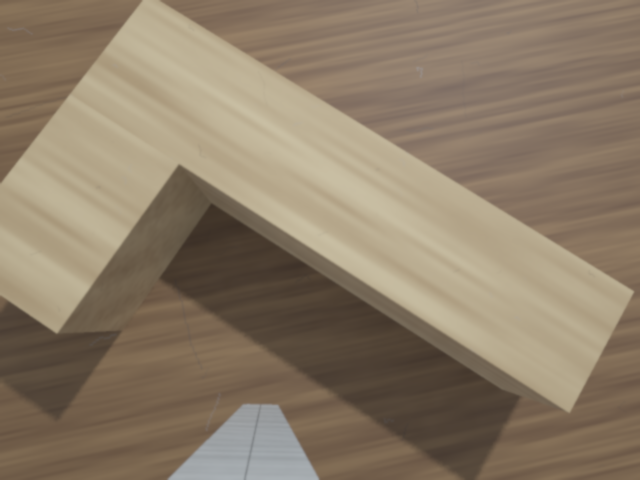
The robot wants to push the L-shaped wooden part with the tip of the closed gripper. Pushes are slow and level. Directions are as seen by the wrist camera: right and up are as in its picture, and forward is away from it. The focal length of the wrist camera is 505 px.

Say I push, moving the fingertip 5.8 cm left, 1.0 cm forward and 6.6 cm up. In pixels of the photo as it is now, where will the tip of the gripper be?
[20, 117]

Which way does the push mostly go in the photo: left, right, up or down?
up

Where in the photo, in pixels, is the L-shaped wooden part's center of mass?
[280, 213]

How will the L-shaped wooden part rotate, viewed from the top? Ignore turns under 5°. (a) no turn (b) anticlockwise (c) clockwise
c
